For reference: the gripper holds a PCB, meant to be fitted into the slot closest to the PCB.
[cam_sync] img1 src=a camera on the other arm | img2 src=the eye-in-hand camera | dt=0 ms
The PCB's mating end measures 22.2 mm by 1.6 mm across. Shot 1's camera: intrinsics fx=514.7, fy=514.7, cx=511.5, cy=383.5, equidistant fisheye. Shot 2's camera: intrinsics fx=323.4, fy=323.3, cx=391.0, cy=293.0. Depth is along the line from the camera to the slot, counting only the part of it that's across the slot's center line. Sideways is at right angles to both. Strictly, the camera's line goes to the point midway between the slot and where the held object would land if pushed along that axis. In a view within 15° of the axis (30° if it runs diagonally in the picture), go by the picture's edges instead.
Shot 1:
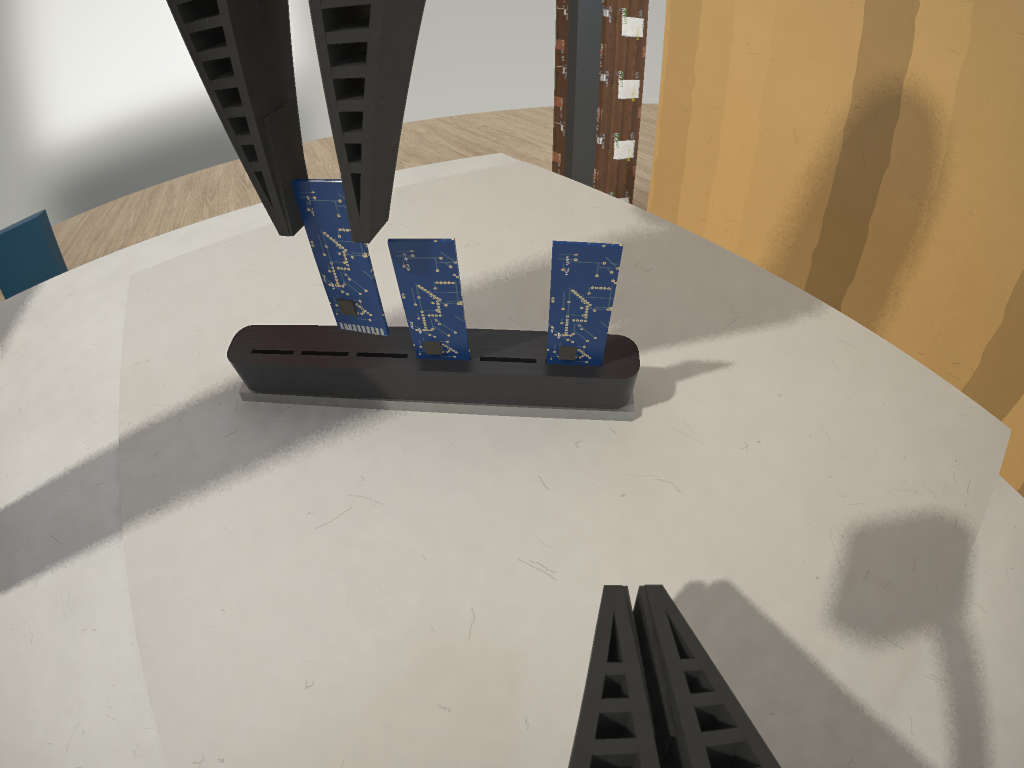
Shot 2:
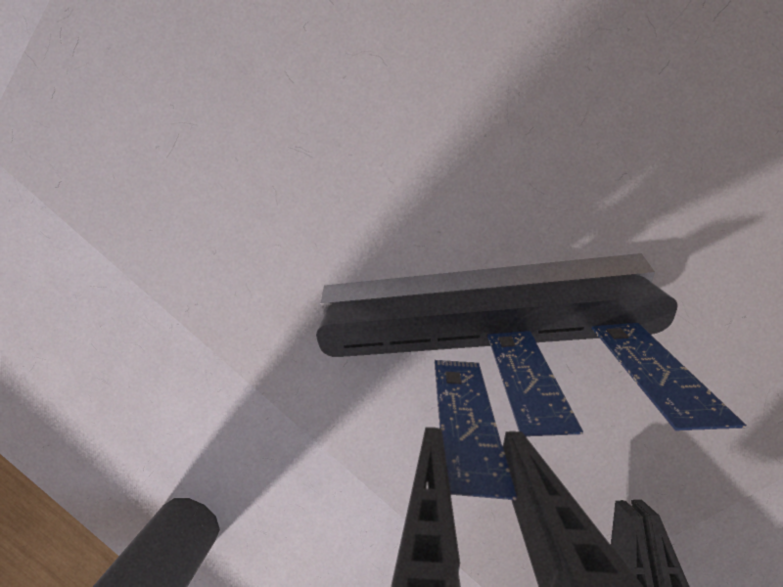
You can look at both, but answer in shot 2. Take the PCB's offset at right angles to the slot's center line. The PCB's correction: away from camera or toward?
Toward the camera.

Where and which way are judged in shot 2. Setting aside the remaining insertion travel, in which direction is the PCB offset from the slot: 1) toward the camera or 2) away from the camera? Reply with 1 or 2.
2

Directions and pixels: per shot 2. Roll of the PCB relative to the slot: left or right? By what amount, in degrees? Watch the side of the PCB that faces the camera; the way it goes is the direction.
Right, 9 degrees

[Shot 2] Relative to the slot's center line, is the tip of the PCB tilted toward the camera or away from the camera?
Away

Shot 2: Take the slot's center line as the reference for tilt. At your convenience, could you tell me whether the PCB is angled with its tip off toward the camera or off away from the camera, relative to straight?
Away

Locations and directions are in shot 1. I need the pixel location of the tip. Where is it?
(363, 331)

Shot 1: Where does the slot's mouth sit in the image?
(381, 355)

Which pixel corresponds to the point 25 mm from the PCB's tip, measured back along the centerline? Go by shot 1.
(348, 282)

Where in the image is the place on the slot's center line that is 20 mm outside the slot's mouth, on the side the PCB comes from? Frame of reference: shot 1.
(370, 323)

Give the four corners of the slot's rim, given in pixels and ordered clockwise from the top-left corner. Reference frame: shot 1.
(357, 352), (408, 354), (407, 358), (355, 356)

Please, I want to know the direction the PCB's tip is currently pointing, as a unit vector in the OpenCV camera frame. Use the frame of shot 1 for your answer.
[0.02, 0.63, 0.78]

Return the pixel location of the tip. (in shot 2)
(456, 362)

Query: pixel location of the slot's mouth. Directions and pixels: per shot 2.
(458, 338)

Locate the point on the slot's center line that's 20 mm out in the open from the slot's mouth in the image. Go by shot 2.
(463, 363)

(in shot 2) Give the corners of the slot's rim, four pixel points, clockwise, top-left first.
(437, 338), (479, 334), (480, 338), (437, 341)

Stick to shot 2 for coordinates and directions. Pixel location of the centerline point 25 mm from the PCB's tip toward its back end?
(462, 398)

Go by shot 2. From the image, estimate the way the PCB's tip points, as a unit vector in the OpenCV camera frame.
[0.07, -0.43, 0.90]

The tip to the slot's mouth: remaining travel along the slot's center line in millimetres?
17.2 mm

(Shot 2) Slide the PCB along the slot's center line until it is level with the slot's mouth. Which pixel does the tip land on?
(452, 340)

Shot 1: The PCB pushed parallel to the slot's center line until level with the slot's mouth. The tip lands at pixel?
(373, 358)

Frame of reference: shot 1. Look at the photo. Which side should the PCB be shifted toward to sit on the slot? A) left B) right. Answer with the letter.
B

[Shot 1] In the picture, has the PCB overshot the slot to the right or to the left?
It has overshot to the left.
